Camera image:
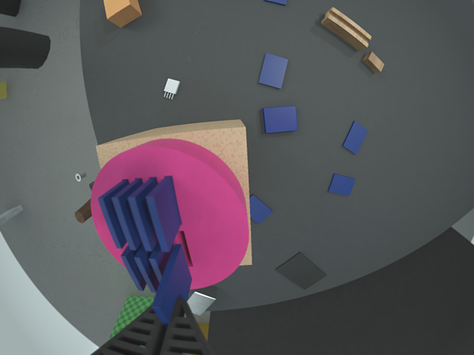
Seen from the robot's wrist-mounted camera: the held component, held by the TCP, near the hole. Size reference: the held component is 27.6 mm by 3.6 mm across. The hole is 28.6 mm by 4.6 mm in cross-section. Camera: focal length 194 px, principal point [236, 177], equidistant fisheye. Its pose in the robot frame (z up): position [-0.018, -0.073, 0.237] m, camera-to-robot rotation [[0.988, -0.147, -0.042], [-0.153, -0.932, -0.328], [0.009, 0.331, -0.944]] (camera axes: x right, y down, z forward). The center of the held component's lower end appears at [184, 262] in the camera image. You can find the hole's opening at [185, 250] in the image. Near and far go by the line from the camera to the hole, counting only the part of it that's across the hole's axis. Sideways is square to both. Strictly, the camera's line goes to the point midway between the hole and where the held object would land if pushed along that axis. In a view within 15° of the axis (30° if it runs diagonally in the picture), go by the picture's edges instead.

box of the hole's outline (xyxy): [176, 230, 193, 266]
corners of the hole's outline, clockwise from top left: [176, 230], [183, 230], [193, 266], [186, 266]
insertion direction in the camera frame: [-0.01, -0.33, 0.94]
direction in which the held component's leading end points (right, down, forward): [-0.01, -0.33, 0.94]
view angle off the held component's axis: 47°
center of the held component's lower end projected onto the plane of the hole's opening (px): [188, 250]

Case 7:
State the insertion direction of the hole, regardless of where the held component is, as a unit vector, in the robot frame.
[0.00, 0.00, -1.00]

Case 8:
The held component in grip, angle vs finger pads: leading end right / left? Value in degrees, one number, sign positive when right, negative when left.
0

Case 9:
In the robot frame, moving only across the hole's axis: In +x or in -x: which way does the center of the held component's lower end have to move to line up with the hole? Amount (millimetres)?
-x, 1.8 mm

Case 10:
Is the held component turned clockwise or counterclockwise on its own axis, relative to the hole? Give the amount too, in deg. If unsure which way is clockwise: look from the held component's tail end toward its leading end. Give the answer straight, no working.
0°

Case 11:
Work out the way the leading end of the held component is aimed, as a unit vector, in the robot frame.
[0.00, 0.00, -1.00]

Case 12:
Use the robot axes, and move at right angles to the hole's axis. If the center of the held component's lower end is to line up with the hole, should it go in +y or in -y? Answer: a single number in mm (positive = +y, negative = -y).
0.2
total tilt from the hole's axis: 0°
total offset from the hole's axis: 1.8 mm
